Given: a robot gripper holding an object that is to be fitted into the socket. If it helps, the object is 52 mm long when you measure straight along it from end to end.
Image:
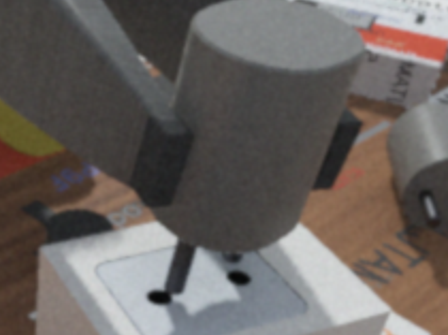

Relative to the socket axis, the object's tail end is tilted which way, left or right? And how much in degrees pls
4.8° right

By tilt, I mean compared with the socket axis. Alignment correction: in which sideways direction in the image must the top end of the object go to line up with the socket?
Left

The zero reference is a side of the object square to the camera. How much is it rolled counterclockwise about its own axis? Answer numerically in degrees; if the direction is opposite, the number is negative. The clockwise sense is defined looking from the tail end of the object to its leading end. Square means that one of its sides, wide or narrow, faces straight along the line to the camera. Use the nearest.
-29.7

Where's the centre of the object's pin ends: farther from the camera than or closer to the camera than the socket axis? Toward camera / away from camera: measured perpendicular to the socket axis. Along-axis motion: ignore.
Farther

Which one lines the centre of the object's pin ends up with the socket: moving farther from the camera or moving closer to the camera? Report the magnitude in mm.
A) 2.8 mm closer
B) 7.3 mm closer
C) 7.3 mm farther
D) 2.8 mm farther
A

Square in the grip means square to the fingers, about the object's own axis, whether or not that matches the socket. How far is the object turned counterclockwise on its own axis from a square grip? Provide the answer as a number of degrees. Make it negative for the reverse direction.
+19.6

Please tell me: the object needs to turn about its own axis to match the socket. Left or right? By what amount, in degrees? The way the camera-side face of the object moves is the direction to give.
19.7° left

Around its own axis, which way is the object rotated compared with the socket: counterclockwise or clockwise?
Counterclockwise
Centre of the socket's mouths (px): [199, 287]
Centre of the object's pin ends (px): [203, 274]
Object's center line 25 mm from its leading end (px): [236, 170]
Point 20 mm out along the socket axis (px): [216, 206]
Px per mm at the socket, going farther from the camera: 2.9
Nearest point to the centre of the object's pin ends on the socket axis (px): [200, 282]
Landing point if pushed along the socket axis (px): [201, 279]
